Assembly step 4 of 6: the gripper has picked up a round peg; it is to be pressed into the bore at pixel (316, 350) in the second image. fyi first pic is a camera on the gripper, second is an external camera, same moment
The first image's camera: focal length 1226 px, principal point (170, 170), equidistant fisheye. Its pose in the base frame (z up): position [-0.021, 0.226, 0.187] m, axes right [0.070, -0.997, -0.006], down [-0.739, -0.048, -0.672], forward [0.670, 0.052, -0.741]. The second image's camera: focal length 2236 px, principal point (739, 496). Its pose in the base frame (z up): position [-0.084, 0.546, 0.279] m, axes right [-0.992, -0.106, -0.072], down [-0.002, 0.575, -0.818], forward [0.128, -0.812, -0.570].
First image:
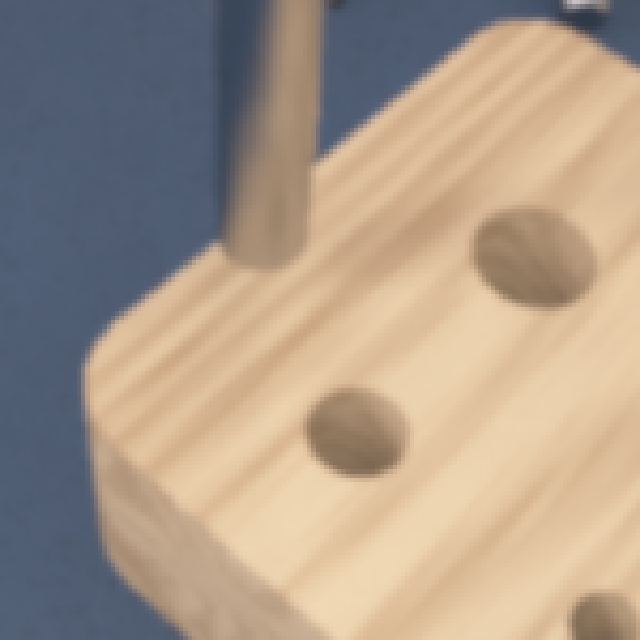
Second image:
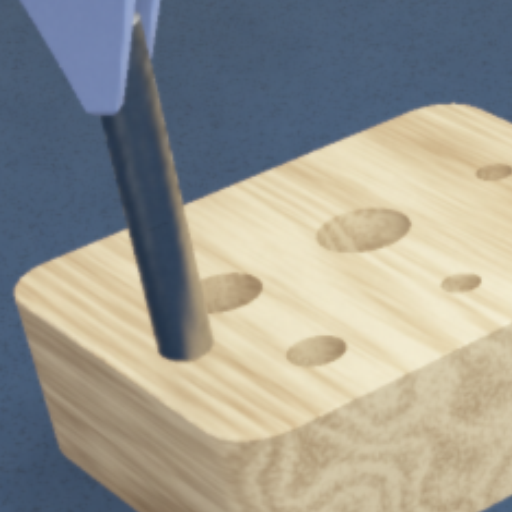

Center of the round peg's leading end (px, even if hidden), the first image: (262, 242)
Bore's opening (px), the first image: (358, 432)
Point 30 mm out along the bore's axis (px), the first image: (399, 252)
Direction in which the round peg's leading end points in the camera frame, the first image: [0.04, 0.65, 0.76]
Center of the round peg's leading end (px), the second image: (187, 352)
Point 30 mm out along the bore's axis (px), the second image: (285, 202)
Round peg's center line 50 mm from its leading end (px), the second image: (126, 95)
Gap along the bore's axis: 6 mm
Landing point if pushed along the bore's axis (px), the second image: (195, 382)
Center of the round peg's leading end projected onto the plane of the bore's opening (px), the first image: (259, 278)
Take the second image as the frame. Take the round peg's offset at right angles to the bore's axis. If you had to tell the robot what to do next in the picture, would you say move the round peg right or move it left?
I'd say move it right.
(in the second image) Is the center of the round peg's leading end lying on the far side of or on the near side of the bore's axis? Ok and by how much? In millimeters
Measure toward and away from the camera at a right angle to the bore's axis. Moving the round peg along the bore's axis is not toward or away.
Near side, 2 mm
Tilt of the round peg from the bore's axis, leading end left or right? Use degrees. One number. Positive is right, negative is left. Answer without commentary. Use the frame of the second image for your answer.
-1
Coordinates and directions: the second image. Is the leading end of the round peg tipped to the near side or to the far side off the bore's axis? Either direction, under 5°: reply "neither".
neither
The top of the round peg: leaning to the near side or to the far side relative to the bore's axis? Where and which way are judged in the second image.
Near side
